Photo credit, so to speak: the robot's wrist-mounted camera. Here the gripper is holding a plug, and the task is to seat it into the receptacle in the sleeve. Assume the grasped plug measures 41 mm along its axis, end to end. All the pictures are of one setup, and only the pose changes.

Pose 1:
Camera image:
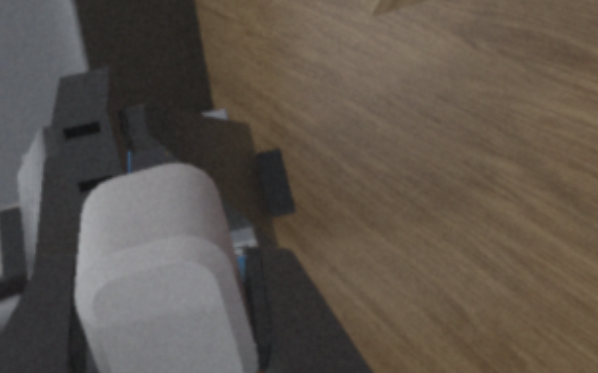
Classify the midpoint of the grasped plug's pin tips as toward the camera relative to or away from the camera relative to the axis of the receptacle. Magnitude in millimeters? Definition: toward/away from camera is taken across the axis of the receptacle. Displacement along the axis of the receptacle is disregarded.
Toward, 10.1 mm

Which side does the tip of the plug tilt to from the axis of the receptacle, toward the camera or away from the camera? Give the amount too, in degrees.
0°

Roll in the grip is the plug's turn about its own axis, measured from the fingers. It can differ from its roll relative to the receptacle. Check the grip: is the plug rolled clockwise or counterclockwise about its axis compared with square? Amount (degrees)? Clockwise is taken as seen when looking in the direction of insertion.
Counterclockwise, 15°

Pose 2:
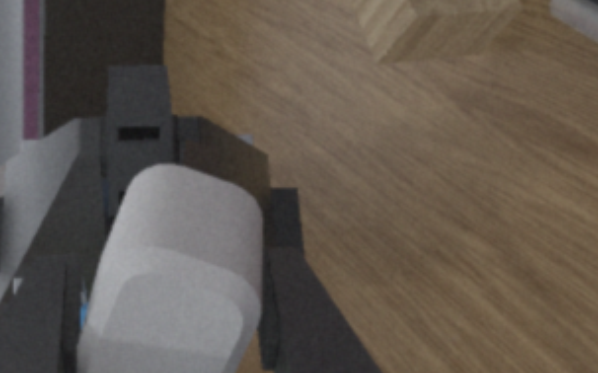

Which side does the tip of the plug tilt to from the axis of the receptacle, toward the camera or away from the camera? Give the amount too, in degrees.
Toward, 4°

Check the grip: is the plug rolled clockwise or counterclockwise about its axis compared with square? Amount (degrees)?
Clockwise, 19°

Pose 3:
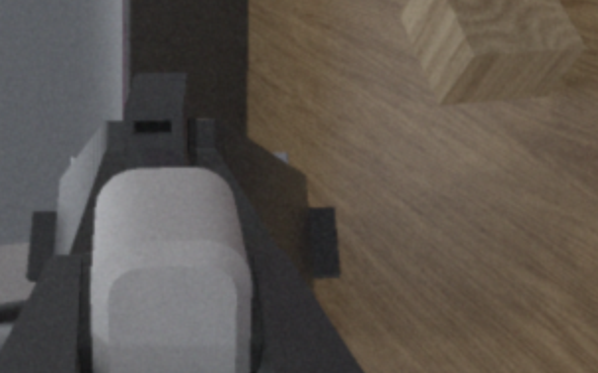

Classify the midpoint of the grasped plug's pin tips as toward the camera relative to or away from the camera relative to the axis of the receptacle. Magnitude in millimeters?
Toward, 4.2 mm

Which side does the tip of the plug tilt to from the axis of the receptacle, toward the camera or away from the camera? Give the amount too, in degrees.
Toward, 3°

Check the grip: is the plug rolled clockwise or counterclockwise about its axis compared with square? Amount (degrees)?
0°
